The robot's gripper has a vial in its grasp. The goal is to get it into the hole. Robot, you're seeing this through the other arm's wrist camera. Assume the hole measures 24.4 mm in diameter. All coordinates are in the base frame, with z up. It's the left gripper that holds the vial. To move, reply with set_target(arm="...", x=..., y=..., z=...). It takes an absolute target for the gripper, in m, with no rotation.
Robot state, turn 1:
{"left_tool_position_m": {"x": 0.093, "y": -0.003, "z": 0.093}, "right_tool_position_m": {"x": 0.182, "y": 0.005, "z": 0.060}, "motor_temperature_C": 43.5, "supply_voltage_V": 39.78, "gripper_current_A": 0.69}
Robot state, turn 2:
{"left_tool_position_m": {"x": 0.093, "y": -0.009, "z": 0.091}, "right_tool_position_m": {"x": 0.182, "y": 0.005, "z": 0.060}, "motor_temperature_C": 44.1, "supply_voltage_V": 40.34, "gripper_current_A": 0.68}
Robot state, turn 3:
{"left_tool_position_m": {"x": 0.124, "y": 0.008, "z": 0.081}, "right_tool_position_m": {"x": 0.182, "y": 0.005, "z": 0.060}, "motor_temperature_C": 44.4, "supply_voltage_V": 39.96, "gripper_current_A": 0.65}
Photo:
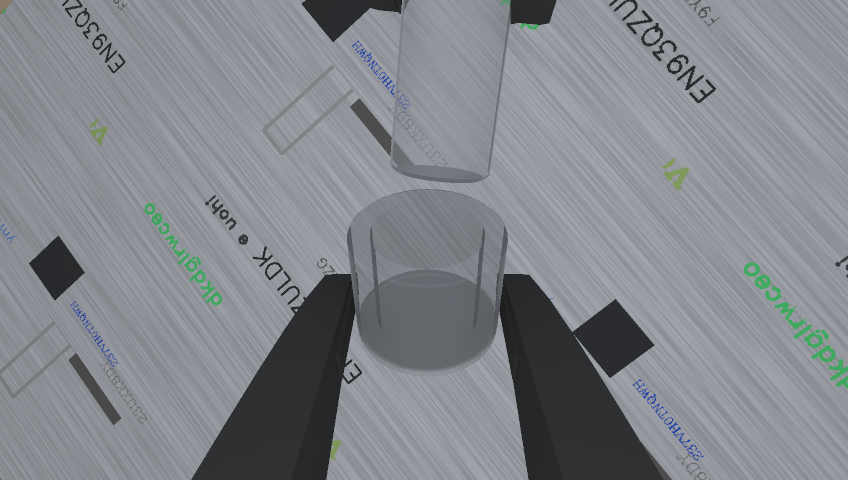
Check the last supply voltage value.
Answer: 39.96 V
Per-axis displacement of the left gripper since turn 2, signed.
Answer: {"x": 0.031, "y": 0.017, "z": -0.010}
